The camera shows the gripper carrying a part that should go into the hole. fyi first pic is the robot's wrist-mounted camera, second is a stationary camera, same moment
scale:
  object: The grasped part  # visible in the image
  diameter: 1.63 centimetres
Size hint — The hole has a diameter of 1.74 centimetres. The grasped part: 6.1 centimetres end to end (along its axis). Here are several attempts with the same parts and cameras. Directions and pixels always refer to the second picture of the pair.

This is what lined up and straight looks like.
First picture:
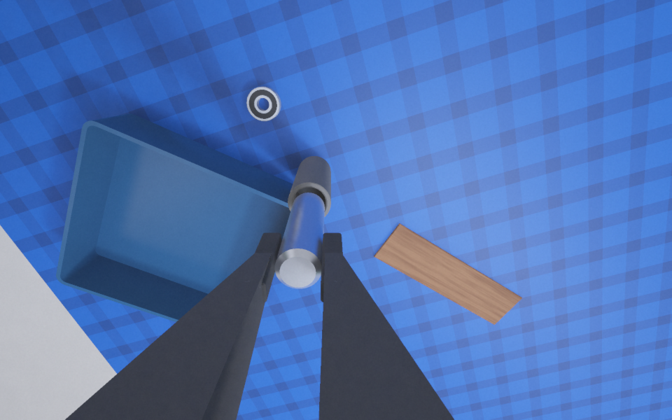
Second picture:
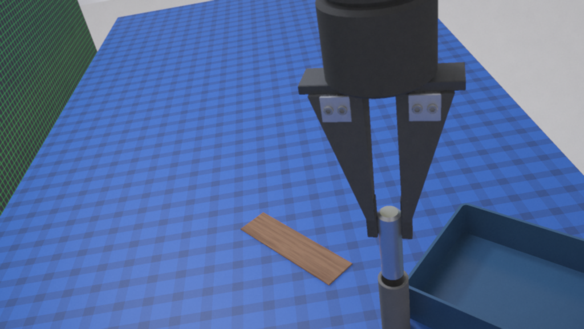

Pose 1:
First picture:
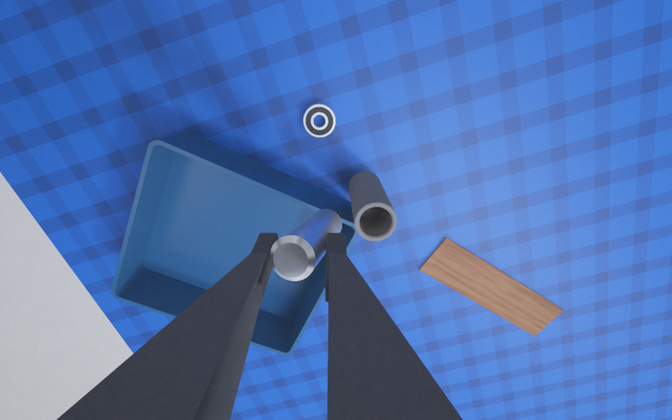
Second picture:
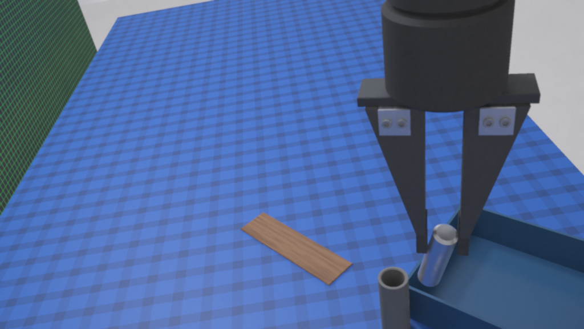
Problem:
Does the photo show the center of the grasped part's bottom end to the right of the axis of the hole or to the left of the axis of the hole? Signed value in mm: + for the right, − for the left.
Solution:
26
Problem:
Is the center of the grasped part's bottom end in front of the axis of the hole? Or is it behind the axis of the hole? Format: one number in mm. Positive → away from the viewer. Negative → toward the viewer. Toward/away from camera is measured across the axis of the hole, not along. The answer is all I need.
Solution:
-3
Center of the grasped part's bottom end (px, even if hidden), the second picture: [428, 277]
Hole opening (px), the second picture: [393, 277]
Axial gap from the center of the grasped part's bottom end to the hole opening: 3 mm

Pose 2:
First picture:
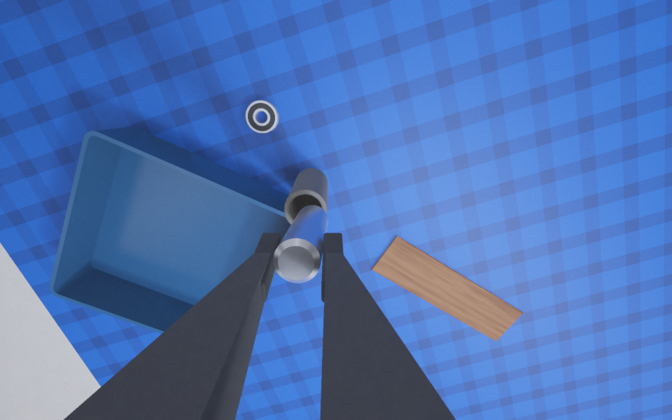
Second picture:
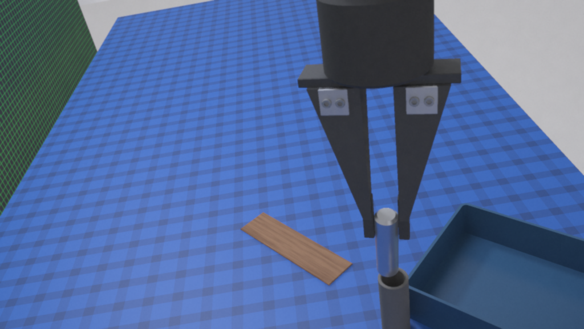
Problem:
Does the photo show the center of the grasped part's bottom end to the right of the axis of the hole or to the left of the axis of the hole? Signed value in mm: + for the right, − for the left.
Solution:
-4
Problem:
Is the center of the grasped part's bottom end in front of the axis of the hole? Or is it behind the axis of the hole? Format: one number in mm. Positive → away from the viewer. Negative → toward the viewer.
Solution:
4
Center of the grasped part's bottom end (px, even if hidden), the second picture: [387, 269]
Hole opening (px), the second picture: [393, 277]
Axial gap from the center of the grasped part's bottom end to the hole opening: 4 mm
